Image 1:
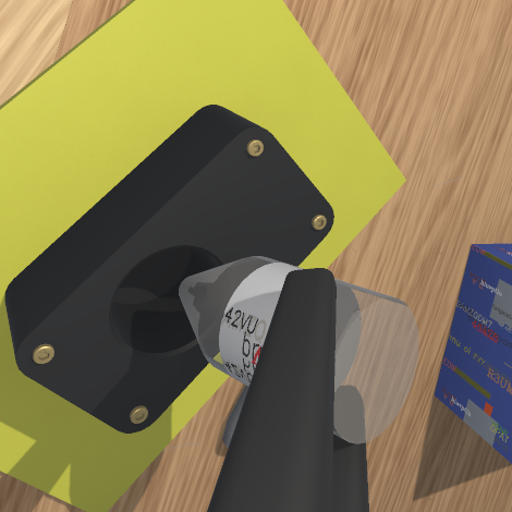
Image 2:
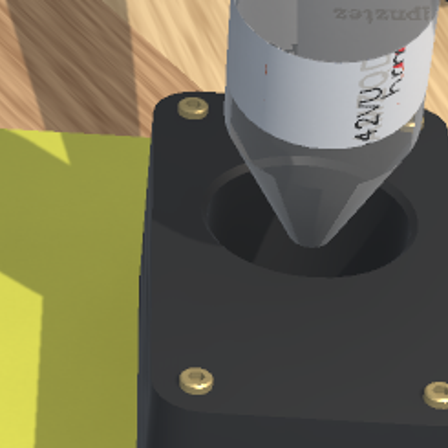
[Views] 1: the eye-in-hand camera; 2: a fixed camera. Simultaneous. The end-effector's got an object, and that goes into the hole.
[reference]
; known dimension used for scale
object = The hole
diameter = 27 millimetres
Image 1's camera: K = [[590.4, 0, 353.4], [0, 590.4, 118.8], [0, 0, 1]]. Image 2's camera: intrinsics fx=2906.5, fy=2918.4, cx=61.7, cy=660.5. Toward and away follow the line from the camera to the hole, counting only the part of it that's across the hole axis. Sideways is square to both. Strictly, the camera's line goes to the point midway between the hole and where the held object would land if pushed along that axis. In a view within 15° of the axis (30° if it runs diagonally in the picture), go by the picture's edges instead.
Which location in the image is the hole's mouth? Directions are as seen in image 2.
(309, 215)
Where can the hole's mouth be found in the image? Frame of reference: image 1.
(172, 302)
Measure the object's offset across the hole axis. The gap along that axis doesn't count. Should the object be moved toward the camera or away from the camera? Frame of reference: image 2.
away from the camera
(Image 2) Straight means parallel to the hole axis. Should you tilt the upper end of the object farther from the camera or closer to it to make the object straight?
farther
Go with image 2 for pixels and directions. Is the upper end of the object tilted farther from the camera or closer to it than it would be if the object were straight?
closer
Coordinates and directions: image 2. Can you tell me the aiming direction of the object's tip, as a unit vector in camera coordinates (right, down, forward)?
[0.00, 0.53, 0.85]
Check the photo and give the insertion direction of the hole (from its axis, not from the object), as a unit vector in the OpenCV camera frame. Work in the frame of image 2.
[-0.05, 0.74, 0.67]
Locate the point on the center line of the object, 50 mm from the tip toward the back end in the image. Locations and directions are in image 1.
(343, 354)
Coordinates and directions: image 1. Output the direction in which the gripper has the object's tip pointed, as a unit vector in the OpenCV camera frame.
[-0.74, -0.05, 0.67]
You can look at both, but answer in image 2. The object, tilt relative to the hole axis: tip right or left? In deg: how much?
Right, 1°
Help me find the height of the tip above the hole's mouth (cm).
0.10 cm
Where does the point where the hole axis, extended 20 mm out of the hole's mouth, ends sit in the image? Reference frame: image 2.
(326, 81)
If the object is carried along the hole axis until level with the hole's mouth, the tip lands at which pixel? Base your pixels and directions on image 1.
(188, 286)
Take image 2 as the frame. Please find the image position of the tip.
(310, 229)
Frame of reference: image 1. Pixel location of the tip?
(189, 288)
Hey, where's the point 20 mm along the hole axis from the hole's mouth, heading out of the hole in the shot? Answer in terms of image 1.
(202, 346)
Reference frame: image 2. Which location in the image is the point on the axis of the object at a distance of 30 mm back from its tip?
(327, 67)
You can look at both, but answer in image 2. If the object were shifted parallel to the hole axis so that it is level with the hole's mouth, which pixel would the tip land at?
(309, 235)
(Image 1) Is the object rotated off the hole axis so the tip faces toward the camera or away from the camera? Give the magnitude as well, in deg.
0°
